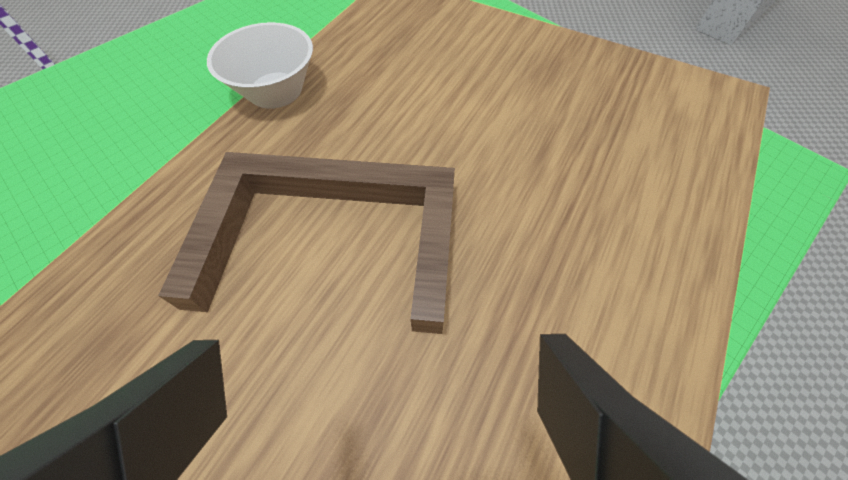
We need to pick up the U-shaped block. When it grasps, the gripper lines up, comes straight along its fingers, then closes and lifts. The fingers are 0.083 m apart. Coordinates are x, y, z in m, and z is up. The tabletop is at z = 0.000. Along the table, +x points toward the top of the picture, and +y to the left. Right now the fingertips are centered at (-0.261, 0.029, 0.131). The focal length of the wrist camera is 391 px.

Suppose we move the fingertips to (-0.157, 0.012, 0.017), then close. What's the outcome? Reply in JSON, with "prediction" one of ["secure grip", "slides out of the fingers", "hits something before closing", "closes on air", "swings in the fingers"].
{"prediction": "secure grip"}

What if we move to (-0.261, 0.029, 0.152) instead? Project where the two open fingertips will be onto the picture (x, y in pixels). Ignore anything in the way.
(181, 359) and (561, 353)

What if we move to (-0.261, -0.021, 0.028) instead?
(419, 421) and (588, 418)

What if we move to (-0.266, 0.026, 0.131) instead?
(228, 399) and (551, 393)

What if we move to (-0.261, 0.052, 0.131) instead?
(136, 380) and (451, 375)

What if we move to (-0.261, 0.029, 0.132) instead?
(222, 378) and (538, 372)

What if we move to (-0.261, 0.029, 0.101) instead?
(263, 397) and (516, 392)

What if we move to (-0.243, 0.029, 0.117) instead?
(258, 330) and (518, 326)
